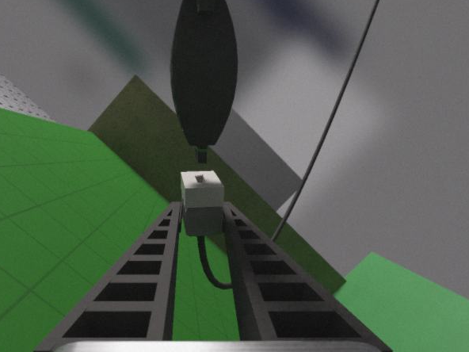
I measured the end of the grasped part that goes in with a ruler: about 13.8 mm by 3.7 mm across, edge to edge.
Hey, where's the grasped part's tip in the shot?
(200, 160)
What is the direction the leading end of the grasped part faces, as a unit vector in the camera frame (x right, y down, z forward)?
[0.01, 0.92, 0.39]
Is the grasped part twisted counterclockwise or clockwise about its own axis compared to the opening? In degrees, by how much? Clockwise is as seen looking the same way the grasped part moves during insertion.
0°
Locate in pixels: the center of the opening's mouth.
(200, 178)
